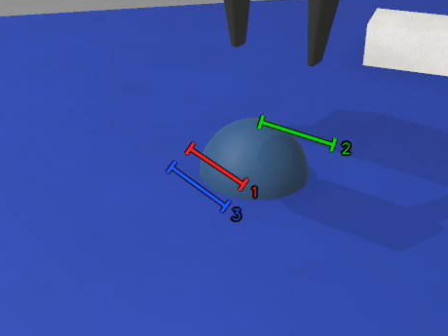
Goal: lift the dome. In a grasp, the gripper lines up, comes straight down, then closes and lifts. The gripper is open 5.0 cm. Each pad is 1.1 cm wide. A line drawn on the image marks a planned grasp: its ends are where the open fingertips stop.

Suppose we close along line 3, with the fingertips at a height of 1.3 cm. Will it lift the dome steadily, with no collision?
No
